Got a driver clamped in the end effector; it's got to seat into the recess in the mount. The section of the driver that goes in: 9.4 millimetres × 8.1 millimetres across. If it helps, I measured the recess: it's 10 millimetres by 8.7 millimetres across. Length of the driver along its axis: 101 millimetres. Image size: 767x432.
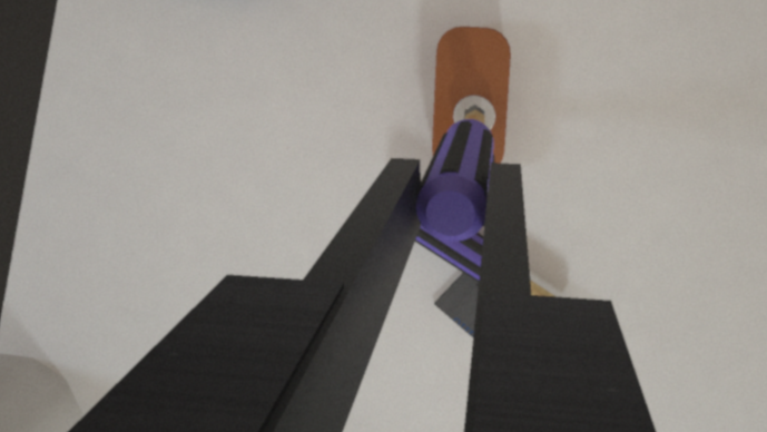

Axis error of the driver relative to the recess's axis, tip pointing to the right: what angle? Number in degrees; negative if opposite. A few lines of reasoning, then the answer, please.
Tip at (475, 119)
50 mm back along its center line: (466, 153)
If it were straight, that would be at (484, 130)
The difference has a component of 18.2 px to the left
At about 2.92 px/mm, that's 18.2 / 2.92 = 6.2 mm
Its back end leans asin(6.2 / 50) = 7° that way, so its tip points to the right
Answer: 7
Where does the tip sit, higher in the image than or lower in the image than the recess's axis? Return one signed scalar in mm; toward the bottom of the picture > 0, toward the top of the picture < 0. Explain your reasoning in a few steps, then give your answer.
Tip at (475, 119), recess at (474, 116)
Gap along the axis ≈ 2.4 mm
Pushed straight in, it lands at (474, 119)
Its miss has a component of 3.1 px toward the bottom of the picture
Scale that way ≈ 2.26 px/mm
Offset = 3.1 / 2.26 = 1.4 mm
Answer: 1.4
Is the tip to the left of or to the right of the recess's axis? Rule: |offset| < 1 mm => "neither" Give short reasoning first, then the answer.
Tip at (475, 119), recess at (474, 116)
Gap along the axis ≈ 2.4 mm
Pushed straight in, it lands at (474, 119)
Its miss has a component of 0.4 px to the right
Scale that way ≈ 2.25 px/mm
Offset = 0.4 / 2.25 = 0.2 mm
Answer: neither
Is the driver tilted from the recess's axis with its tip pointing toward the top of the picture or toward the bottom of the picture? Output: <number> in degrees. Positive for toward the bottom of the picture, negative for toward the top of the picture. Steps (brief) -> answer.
Tip at (475, 119)
50 mm back along its center line: (466, 153)
If it were straight, that would be at (484, 130)
The difference has a component of 23.6 px toward the bottom of the picture
At about 2.91 px/mm, that's 23.6 / 2.91 = 8.1 mm
Its back end leans asin(8.1 / 50) = 9° that way, so its tip points toward the top of the picture
Answer: -9
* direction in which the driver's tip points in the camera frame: [0.09, -0.28, 0.95]
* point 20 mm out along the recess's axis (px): (477, 119)
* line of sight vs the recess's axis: 5°
